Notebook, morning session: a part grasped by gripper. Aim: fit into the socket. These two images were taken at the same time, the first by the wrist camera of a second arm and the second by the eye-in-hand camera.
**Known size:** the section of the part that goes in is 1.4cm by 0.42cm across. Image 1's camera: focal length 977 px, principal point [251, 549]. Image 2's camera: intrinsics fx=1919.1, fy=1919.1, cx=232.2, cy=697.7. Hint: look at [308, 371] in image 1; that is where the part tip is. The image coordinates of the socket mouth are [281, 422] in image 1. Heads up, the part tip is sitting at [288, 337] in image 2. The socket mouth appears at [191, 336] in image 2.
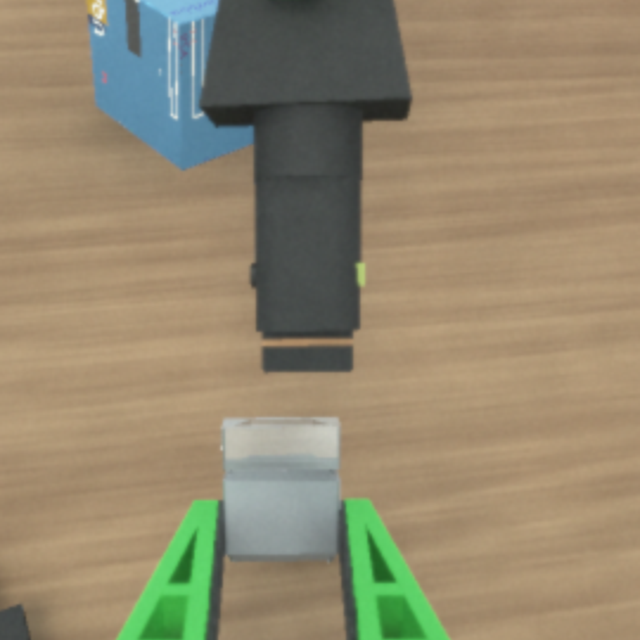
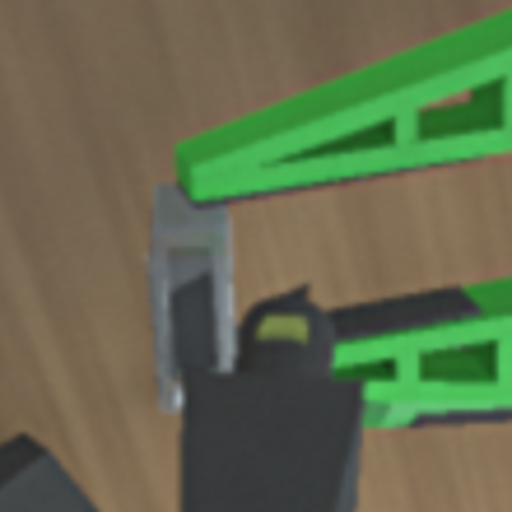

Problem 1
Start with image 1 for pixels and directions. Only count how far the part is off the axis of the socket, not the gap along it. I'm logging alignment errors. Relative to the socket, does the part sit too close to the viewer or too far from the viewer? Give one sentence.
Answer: It sits too close to the viewer.
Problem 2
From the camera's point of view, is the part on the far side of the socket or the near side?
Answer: The near side
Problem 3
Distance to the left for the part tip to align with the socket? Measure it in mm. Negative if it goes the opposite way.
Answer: 4.4
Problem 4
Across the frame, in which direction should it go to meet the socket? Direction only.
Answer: left
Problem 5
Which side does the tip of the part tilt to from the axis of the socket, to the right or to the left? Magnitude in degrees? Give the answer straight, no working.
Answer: 0.3° right
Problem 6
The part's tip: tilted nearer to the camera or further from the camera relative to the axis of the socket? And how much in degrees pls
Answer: 3.9° nearer
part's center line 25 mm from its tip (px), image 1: [307, 201]
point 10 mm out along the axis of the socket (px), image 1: [280, 362]
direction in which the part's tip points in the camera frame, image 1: [0.02, 0.97, 0.24]
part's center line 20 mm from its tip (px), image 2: [277, 426]
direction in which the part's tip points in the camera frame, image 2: [0.07, -0.60, 0.79]
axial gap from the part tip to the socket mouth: 10.0 mm
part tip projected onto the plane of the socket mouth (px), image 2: [286, 297]
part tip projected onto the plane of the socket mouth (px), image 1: [308, 435]
